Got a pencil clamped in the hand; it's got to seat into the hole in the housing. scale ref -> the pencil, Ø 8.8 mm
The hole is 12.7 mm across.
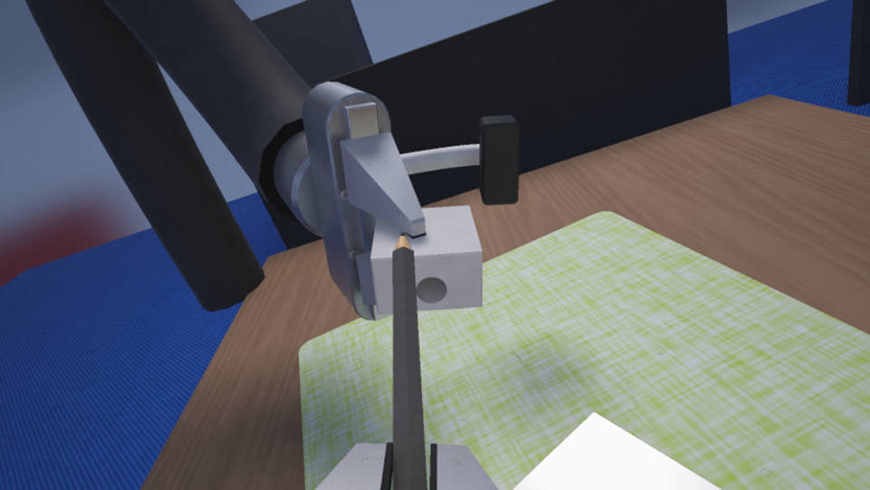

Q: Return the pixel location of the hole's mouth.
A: [431, 290]

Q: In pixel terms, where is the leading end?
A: [402, 233]

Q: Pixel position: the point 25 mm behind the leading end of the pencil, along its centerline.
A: [403, 277]

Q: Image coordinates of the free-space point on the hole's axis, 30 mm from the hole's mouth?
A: [434, 336]

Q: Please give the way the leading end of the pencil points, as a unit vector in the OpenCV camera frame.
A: [-0.07, -0.62, 0.79]

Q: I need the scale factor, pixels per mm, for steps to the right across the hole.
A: 2.5

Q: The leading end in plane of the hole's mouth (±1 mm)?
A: Yes

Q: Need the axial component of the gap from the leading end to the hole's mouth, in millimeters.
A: 0.2

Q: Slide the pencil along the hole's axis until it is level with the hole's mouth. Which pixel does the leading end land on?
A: [402, 232]

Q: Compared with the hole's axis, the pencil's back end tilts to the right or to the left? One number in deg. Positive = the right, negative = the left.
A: 1

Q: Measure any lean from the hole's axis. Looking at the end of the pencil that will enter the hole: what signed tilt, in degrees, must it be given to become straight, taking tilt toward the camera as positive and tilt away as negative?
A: -11°

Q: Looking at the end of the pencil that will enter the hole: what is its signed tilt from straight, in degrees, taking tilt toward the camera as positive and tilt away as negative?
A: 11°

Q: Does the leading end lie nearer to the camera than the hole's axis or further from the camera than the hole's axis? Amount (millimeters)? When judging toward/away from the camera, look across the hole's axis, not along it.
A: 26.2 mm nearer

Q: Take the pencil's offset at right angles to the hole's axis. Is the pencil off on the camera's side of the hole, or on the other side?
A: the camera's side

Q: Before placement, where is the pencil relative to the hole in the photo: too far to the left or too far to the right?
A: It's too far to the left.
